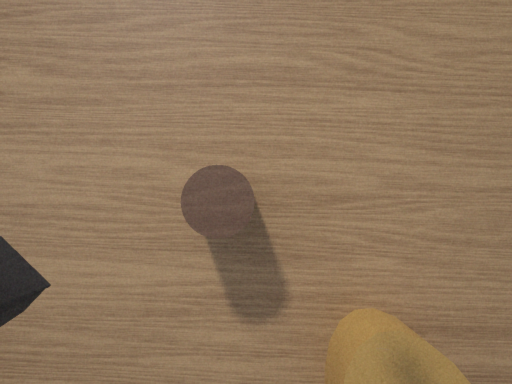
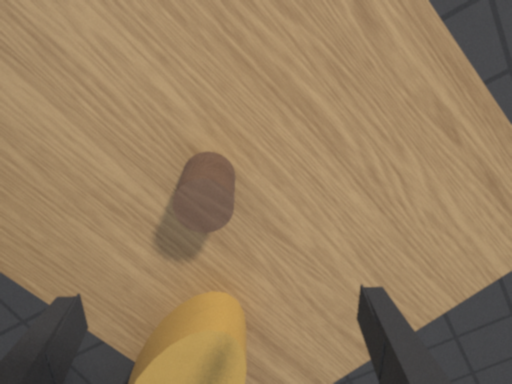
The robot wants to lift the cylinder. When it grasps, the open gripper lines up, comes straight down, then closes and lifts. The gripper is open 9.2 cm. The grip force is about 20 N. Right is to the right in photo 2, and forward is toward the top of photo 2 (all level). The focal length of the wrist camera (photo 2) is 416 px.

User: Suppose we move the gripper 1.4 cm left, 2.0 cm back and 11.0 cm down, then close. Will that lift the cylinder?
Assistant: Yes

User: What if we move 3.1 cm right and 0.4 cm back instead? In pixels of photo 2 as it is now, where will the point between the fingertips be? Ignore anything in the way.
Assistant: [311, 314]

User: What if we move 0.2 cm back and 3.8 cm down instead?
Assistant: [226, 248]

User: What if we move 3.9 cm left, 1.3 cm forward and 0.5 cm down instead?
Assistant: [104, 266]

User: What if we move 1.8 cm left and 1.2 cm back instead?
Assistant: [171, 334]
